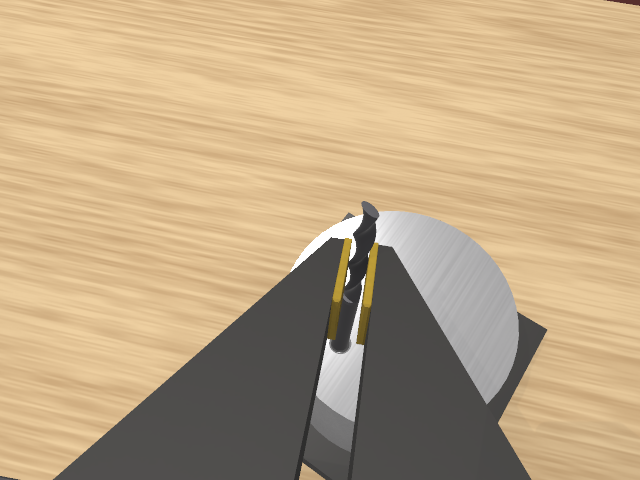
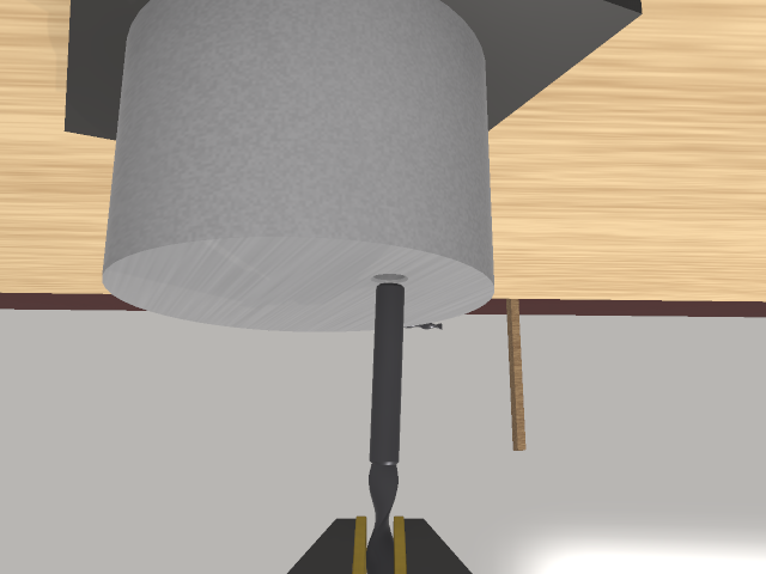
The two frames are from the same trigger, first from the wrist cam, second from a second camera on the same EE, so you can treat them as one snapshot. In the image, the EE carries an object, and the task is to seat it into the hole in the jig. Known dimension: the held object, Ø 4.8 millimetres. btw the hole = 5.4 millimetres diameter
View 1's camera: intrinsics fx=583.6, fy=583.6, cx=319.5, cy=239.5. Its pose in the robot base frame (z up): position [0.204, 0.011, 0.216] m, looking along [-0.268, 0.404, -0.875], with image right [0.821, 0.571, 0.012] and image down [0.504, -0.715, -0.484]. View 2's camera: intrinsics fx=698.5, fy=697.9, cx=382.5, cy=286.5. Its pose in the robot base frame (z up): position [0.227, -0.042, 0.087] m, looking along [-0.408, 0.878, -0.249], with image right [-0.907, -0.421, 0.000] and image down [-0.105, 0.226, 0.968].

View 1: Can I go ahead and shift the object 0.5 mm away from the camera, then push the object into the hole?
No. Swing the object's back end 2 degrees left and 5 degrees towards the camera, pivoting on its leading end. Then make that move, and slide it straight in.
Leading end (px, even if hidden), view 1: (339, 343)
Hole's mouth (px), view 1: (340, 343)
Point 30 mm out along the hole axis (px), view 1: (345, 302)
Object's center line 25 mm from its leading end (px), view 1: (348, 303)
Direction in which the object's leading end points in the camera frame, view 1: [-0.06, 0.55, 0.83]
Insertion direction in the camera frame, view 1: [-0.01, 0.48, 0.87]
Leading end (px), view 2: (390, 284)
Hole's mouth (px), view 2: (389, 278)
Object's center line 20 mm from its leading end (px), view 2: (386, 407)
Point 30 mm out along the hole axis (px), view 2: (389, 464)
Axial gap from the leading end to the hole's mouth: 1.2 mm
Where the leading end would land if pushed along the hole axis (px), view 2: (390, 278)
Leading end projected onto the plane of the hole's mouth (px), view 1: (339, 344)
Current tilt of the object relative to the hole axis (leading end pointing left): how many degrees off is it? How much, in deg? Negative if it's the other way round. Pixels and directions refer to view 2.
-2
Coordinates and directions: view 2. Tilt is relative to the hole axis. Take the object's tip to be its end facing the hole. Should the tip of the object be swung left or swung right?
It should be swung left.
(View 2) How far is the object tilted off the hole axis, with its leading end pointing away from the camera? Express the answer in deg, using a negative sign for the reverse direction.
-5
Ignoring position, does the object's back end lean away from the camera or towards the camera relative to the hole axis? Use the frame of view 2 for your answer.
Away
